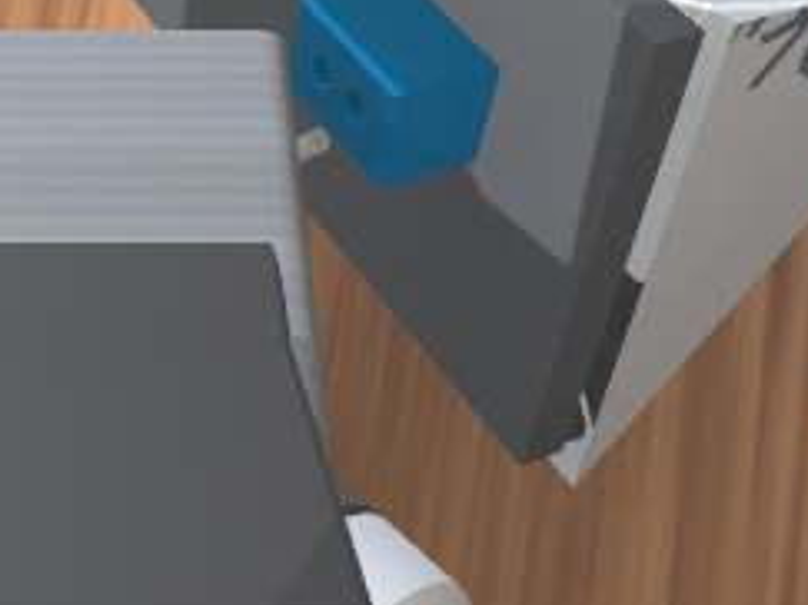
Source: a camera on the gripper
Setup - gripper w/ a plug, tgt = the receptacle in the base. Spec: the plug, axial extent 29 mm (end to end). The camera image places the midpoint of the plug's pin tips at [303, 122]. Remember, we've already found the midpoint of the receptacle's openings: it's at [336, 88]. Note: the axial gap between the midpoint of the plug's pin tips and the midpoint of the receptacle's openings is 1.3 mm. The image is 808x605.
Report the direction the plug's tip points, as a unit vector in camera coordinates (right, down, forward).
[0.83, -0.32, 0.45]
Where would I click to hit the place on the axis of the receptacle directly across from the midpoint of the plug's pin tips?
[316, 93]
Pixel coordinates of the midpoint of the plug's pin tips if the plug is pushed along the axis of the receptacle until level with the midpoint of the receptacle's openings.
[322, 117]
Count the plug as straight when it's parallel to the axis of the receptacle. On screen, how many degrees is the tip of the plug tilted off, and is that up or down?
9.3°, up
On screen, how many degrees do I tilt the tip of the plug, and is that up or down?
9.3°, down
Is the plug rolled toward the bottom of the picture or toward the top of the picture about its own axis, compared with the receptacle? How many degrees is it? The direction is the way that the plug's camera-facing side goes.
1.2° up
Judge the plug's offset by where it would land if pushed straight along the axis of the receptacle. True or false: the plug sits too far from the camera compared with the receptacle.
True
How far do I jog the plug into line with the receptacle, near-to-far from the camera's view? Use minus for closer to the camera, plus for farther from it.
-2.3 mm
